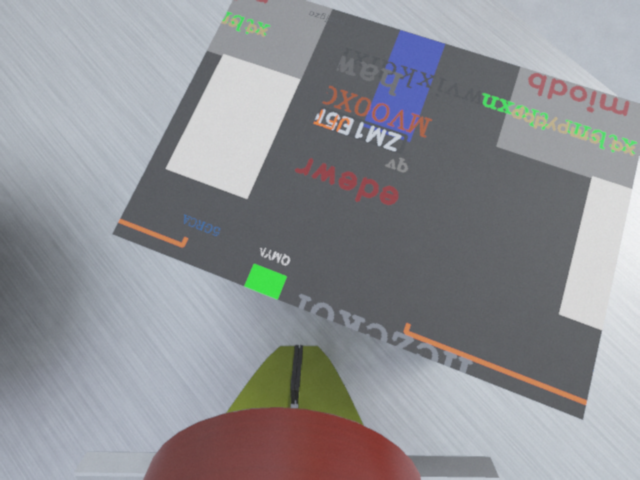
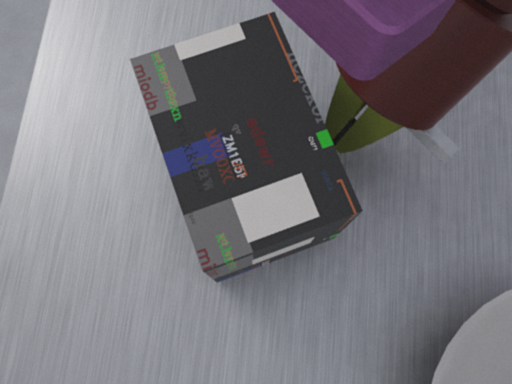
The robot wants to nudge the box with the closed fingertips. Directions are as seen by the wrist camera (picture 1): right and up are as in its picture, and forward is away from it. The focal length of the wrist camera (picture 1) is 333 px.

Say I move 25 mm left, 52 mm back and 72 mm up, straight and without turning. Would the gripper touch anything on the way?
Yes.
